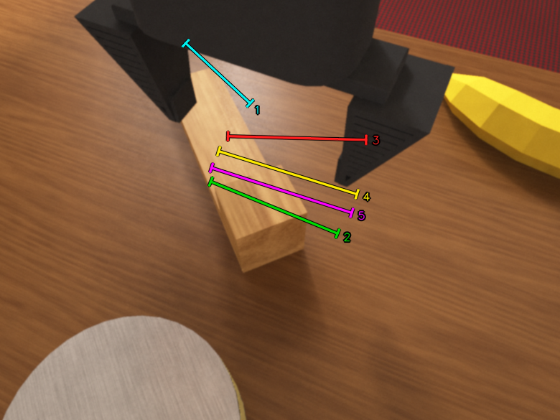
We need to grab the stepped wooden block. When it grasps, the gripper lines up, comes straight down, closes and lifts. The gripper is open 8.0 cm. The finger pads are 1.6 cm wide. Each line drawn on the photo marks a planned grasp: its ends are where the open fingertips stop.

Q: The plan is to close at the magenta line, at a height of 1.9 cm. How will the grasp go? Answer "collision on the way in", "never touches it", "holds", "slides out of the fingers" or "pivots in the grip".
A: slides out of the fingers
